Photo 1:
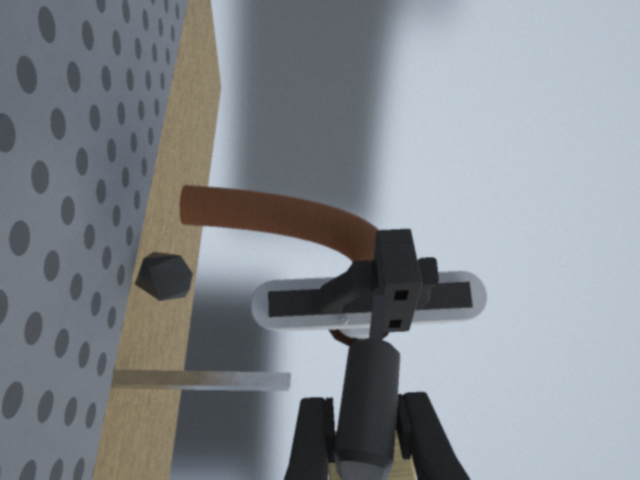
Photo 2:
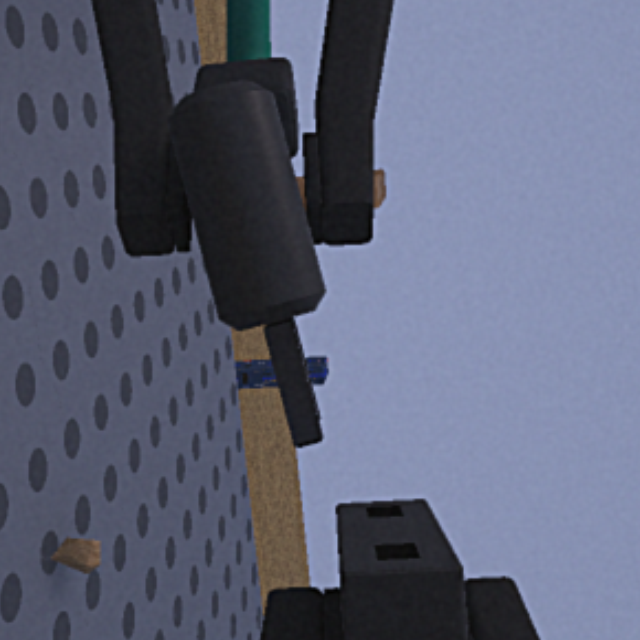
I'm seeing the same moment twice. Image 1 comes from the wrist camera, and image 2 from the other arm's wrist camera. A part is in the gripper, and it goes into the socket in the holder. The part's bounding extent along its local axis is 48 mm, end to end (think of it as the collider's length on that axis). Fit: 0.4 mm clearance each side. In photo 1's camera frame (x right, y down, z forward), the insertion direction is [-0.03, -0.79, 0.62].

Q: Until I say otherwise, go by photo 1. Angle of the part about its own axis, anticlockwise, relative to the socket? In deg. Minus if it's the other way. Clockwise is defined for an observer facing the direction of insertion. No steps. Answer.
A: 1.0

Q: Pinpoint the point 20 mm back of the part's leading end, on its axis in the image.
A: [372, 373]

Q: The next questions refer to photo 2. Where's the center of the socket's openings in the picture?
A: [389, 529]

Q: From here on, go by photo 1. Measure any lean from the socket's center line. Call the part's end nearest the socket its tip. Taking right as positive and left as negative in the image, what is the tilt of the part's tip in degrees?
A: 11.8°

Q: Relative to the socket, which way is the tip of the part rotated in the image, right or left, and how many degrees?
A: Right, 11.8 degrees

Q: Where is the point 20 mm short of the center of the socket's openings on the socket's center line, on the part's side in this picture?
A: [406, 361]

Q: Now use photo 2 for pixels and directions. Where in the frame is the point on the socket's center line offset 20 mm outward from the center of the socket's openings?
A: [380, 370]

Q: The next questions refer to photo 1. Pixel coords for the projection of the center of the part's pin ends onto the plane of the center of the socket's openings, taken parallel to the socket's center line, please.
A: [374, 287]

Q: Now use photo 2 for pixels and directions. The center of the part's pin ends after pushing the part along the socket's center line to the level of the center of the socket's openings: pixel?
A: [313, 506]

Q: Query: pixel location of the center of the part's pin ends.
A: [309, 431]

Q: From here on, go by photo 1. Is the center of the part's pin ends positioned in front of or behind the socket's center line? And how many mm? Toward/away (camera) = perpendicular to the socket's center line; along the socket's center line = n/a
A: 18.3 mm in front

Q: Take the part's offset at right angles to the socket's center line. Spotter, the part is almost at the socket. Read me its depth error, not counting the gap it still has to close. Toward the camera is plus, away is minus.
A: +18.3 mm

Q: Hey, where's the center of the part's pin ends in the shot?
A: [378, 315]

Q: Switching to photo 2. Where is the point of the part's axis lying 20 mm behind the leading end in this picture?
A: [273, 298]

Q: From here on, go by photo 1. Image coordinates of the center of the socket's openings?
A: [398, 310]

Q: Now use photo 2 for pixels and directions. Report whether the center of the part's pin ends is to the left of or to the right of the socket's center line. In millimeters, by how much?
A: 10.1 mm left

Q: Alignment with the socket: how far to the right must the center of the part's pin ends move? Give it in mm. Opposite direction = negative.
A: 10.1
